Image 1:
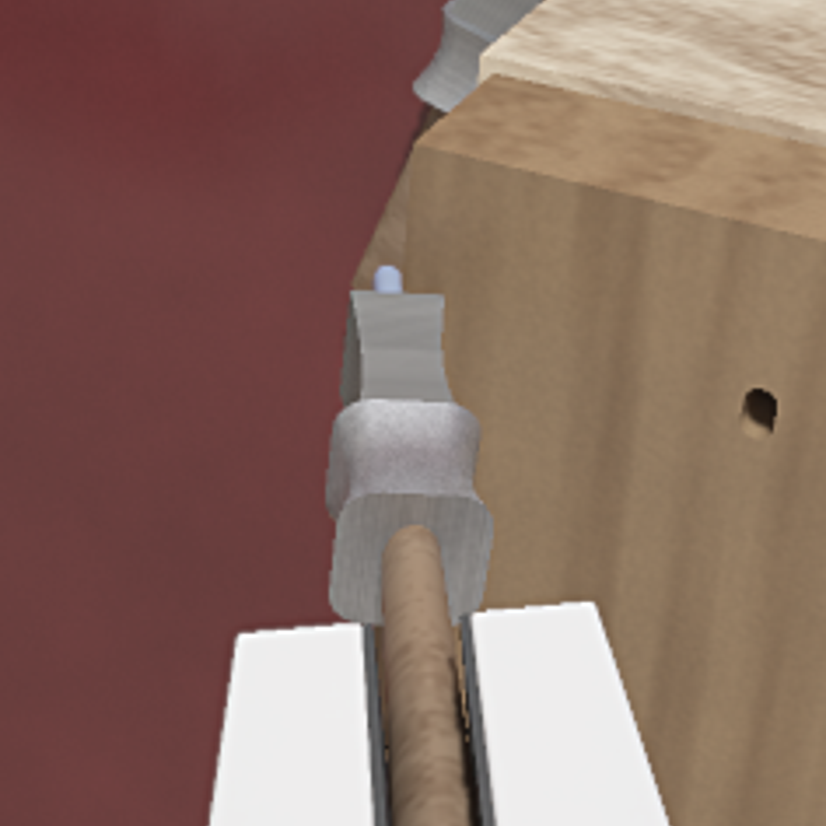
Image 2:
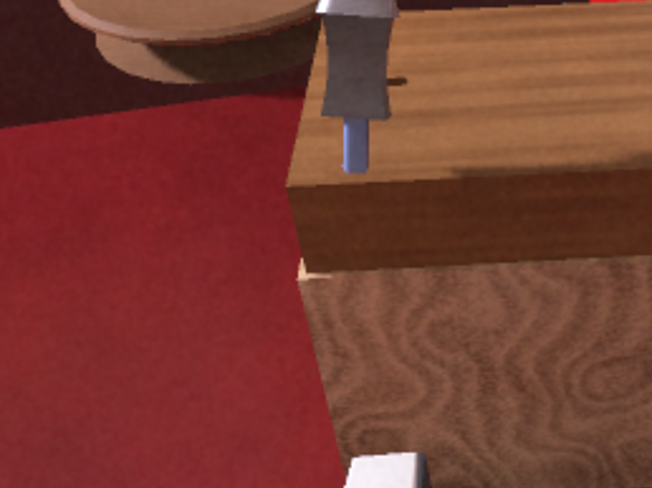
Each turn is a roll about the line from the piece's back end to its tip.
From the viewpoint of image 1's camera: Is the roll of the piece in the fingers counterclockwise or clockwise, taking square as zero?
Clockwise
